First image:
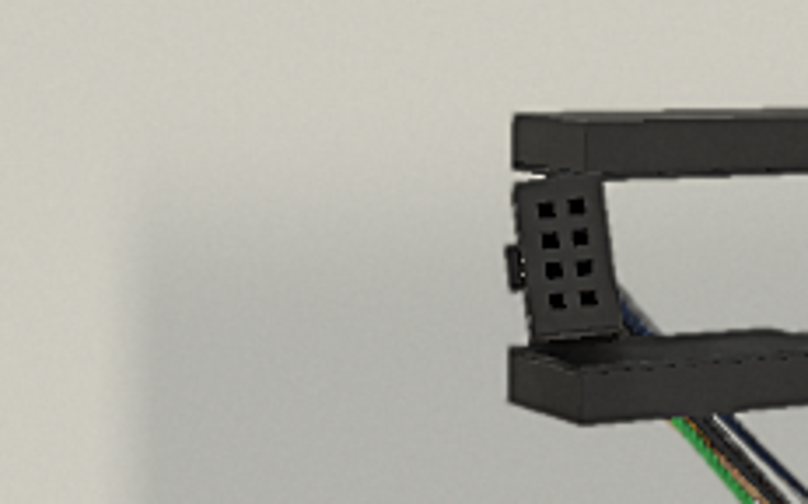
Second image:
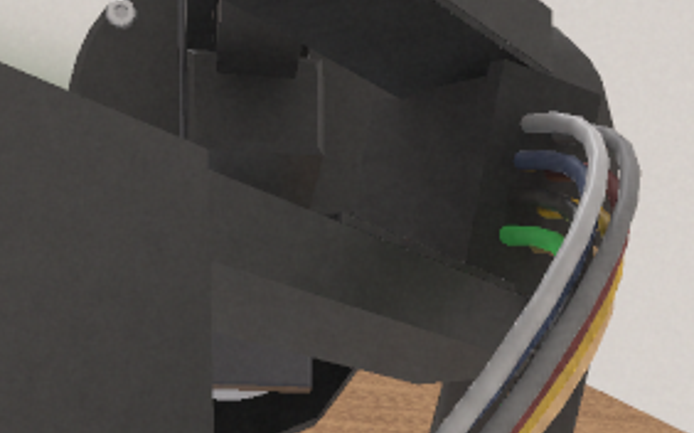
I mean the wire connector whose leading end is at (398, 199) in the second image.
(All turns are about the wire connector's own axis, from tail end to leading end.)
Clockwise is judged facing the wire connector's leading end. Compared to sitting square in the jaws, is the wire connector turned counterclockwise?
Yes

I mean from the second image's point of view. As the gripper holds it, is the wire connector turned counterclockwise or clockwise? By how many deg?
Clockwise, 8.3°

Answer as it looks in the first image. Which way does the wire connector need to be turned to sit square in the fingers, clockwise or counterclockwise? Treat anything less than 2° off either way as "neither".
Clockwise

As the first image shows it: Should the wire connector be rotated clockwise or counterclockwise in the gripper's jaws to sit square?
Clockwise
